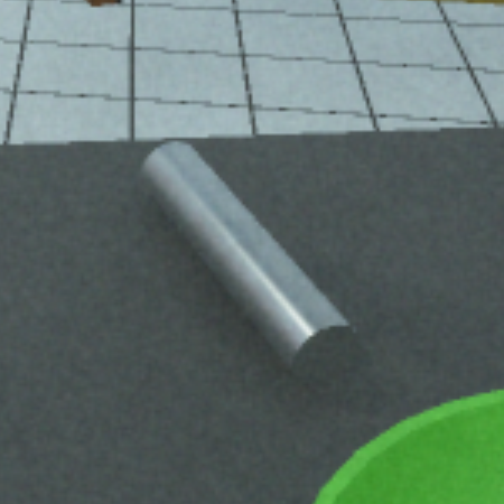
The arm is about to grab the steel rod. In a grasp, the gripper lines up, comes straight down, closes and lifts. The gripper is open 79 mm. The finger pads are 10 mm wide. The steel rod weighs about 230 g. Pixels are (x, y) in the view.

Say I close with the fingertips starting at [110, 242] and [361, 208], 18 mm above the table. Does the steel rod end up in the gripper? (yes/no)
no
